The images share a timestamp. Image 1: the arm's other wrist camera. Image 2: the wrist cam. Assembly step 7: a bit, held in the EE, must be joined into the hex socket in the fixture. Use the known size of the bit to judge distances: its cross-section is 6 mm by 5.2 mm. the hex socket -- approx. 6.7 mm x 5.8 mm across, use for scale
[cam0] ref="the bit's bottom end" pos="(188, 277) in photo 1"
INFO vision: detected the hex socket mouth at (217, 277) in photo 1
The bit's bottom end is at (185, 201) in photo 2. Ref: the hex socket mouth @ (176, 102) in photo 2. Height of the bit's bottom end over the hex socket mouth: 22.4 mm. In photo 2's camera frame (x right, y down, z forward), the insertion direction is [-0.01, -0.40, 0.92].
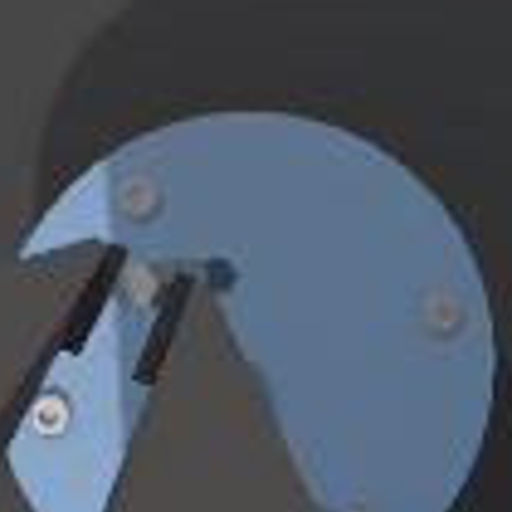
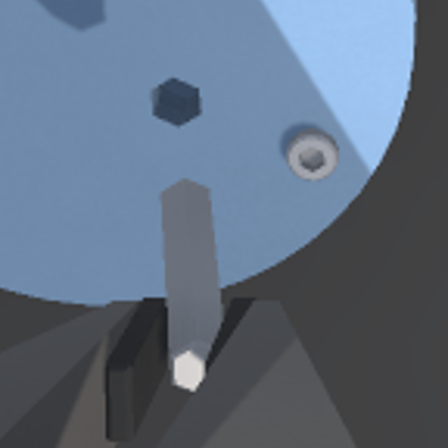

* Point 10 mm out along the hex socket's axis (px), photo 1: (216, 283)
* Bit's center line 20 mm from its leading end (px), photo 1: (156, 283)
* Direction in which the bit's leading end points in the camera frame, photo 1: [0.07, 0.15, 0.99]
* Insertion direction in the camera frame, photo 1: [-0.10, 0.10, 0.99]
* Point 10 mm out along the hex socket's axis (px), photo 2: (163, 142)
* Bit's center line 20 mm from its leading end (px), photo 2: (193, 300)
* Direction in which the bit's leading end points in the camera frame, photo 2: [-0.19, -0.37, 0.91]
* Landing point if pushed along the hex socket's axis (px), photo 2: (212, 104)
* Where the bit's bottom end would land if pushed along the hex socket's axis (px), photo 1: (192, 264)
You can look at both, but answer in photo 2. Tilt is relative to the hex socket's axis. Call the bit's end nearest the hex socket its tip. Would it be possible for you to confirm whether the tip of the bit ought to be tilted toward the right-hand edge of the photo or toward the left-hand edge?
It ought to be tilted toward the right-hand edge.
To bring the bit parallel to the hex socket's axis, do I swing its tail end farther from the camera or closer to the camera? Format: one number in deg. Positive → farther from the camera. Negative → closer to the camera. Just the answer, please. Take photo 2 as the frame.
4
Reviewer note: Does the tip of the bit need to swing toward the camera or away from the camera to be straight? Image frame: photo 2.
The tip needs to swing 4° toward the camera.
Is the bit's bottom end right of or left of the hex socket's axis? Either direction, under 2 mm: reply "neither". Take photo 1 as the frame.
Left
